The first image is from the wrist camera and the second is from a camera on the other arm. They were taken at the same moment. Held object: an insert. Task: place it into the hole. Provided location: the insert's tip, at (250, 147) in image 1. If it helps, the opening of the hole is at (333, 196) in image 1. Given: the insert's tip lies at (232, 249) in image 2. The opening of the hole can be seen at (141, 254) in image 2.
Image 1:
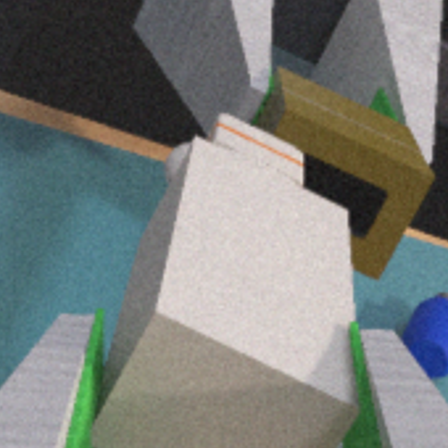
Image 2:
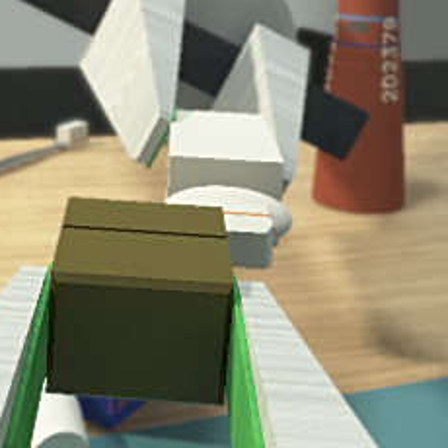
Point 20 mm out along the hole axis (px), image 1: (347, 254)
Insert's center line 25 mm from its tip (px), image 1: (241, 230)
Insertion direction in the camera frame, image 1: [0.03, -0.20, 0.98]
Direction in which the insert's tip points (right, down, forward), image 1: [0.10, -0.28, 0.95]
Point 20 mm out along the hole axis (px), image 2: (144, 200)
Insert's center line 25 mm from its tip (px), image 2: (223, 199)
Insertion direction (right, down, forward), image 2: [-0.03, 0.21, -0.98]
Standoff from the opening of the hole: 0.6 mm
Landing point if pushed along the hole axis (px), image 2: (232, 250)
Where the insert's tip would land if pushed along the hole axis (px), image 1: (250, 145)
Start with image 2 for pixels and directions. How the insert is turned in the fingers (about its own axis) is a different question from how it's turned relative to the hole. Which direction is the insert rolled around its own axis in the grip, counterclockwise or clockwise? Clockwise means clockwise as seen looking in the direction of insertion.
Clockwise
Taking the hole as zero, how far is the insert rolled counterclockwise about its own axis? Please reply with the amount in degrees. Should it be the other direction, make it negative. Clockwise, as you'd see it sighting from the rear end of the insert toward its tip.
-1
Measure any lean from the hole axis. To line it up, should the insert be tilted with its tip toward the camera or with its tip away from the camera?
Tilt it 6° with its tip away from the camera.
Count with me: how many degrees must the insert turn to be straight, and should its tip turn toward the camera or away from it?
6 degrees, away from the camera.
